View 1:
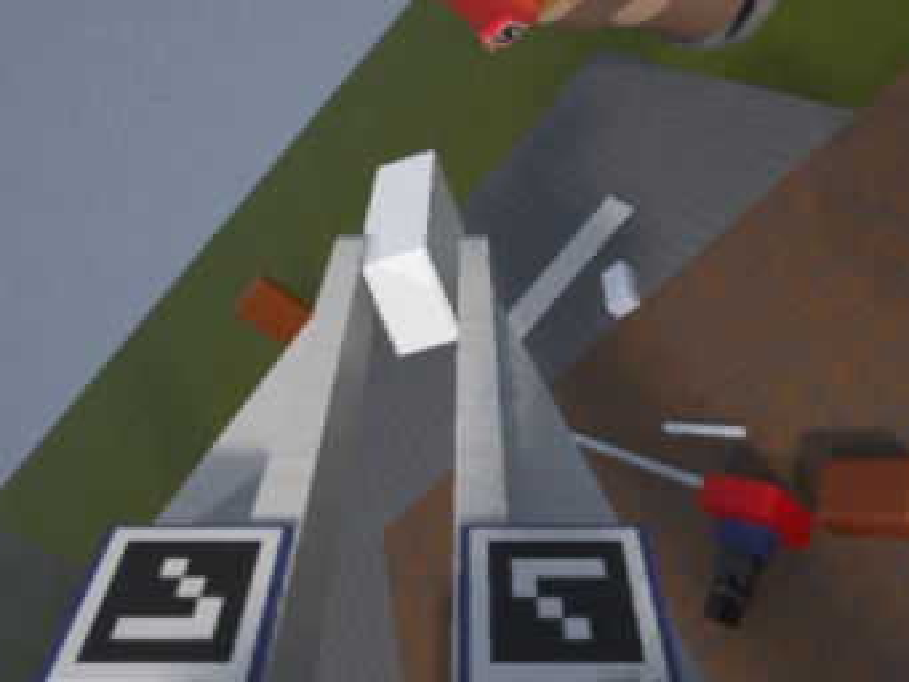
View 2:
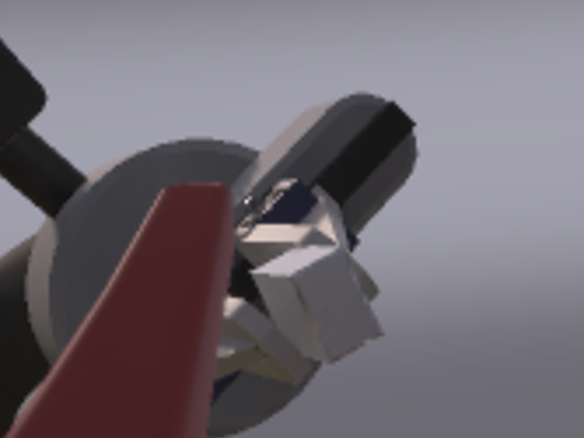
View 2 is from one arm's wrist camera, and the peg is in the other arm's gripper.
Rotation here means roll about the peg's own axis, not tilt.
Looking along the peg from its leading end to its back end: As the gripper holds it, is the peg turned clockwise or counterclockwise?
Clockwise
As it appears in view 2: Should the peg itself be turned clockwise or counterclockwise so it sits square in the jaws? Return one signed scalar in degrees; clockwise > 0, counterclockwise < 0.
-19
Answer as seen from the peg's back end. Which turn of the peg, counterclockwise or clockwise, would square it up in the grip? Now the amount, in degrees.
Clockwise, 19 deg
